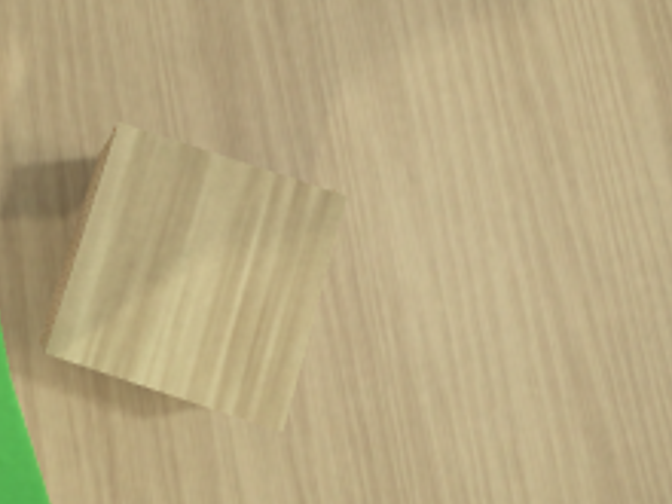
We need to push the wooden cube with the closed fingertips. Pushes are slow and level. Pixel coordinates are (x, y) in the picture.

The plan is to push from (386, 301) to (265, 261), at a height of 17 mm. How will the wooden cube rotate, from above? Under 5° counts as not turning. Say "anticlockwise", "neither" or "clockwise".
anticlockwise
